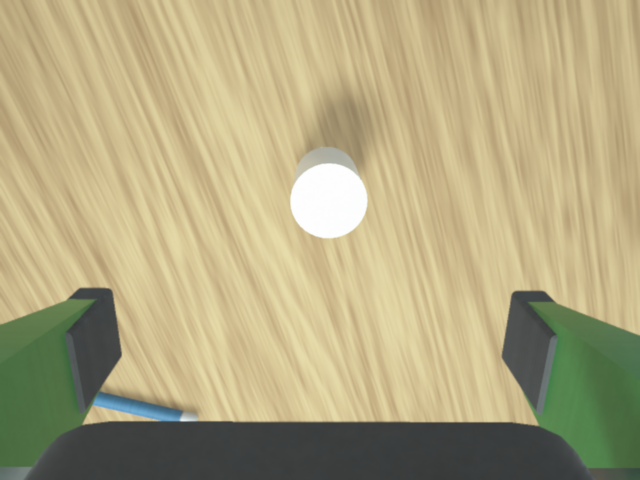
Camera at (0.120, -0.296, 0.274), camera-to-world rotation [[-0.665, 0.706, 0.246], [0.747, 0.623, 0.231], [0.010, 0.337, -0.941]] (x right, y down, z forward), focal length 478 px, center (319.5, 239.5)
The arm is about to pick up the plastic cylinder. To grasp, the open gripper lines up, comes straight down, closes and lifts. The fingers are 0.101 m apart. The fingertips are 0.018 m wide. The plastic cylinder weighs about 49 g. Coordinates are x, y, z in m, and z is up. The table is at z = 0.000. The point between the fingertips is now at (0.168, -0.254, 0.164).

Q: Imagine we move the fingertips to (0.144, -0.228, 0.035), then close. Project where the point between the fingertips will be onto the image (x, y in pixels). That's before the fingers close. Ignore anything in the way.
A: (383, 197)

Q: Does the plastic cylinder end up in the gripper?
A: Yes.
